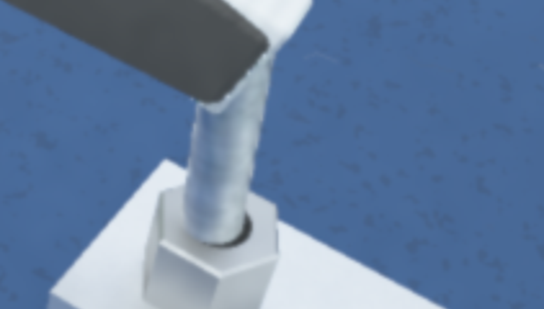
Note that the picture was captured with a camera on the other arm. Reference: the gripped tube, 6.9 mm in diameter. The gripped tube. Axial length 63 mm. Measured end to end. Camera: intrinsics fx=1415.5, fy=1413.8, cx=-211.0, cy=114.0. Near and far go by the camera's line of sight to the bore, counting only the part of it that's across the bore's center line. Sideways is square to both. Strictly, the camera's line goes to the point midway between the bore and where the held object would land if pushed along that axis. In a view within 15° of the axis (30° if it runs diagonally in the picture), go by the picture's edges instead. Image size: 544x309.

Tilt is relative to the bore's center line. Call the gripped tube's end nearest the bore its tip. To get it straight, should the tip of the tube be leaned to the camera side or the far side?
Lean it 6.8° to the far side.
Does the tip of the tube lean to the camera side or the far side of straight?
It leans to the camera side, by 6.8°.
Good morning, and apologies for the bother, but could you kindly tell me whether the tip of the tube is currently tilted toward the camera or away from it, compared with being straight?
Toward
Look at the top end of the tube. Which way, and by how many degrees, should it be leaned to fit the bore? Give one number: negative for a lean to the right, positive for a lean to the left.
-5.5°
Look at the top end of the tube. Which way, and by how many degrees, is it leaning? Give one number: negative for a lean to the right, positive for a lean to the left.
+5.5°
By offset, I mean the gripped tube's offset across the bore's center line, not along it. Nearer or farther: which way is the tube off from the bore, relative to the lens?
Nearer
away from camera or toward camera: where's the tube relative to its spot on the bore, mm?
toward camera, 1.0 mm
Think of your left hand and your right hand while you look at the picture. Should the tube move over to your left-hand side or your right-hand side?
It should move over to the right-hand side.
